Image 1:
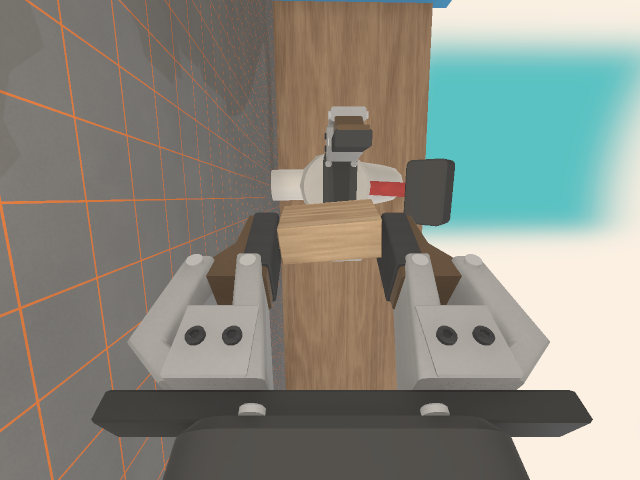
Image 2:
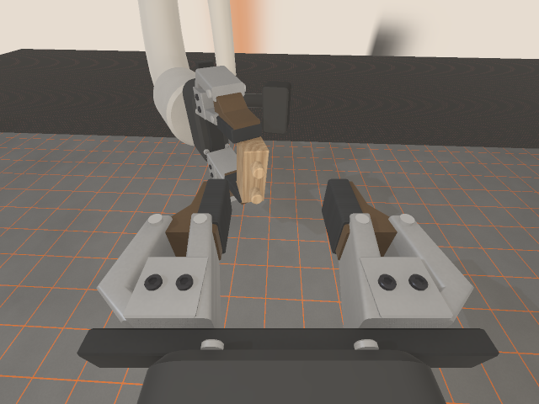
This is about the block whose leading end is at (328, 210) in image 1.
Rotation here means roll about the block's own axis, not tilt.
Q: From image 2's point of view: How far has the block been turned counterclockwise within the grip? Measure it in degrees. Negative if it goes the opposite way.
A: -6
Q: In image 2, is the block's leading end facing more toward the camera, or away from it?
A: toward
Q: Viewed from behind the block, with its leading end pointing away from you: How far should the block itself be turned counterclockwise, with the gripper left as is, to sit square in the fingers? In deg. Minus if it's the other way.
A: -6
